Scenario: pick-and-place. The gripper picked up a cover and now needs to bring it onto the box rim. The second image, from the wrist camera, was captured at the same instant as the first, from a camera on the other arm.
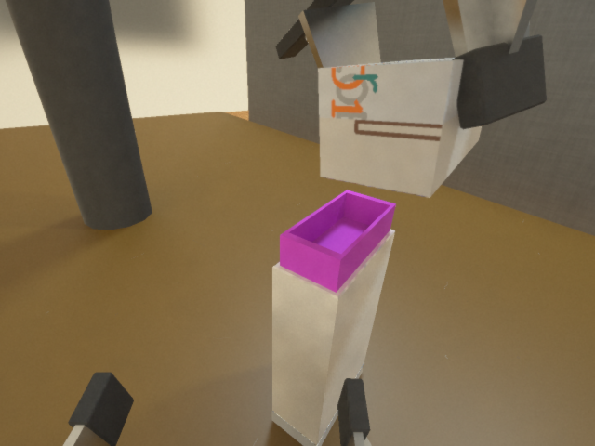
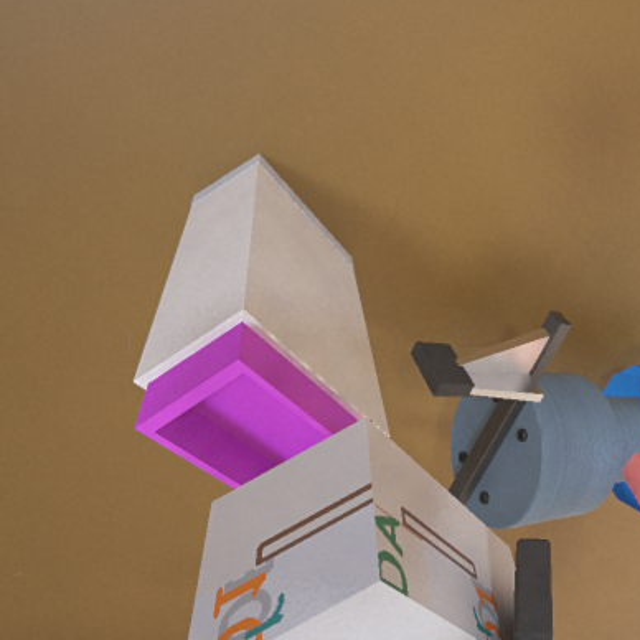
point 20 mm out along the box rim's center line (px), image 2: (276, 533)
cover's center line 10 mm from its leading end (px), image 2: (390, 580)
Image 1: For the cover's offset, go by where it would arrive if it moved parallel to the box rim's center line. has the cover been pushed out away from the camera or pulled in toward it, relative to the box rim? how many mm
pulled in toward the camera, 10.8 mm
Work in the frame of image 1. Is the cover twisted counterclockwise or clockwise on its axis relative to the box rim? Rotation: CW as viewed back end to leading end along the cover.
clockwise
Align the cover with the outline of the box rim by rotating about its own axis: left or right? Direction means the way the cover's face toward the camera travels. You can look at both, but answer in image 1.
right
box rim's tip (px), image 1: (344, 217)
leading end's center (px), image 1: (409, 157)
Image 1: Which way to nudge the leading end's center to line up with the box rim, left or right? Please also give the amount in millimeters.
17.9 mm left
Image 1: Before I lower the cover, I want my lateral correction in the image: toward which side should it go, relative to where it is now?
The left.
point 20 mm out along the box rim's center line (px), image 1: (351, 169)
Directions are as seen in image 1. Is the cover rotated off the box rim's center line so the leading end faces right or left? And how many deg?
5.8° right
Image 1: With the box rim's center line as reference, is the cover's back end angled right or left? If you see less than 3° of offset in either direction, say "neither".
left
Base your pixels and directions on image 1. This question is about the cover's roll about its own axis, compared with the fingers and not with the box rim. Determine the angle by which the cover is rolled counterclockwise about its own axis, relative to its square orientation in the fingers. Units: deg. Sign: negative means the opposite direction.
25.5
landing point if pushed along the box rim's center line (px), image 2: (365, 415)
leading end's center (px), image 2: (384, 526)
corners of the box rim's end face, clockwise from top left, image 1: (280, 234), (347, 189), (396, 204), (340, 260)
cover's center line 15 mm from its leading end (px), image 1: (416, 104)
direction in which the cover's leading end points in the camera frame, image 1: [0.06, 0.88, 0.47]
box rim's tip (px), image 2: (277, 456)
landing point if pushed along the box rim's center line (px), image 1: (390, 239)
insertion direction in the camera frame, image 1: [-0.04, 0.87, 0.49]
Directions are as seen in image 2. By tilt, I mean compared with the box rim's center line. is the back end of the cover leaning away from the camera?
yes
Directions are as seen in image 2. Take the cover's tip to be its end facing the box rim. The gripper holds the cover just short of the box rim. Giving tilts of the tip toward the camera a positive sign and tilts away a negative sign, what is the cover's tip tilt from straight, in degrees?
+4.7°
